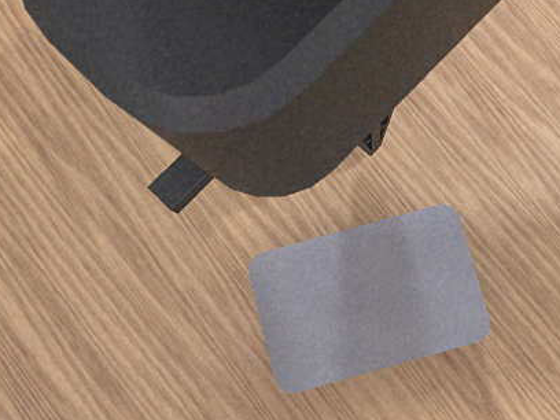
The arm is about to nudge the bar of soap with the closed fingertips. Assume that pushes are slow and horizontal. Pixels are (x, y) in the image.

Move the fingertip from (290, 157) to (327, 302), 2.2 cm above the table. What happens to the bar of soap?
It slides, and turns counterclockwise by about 30° (seen from above).
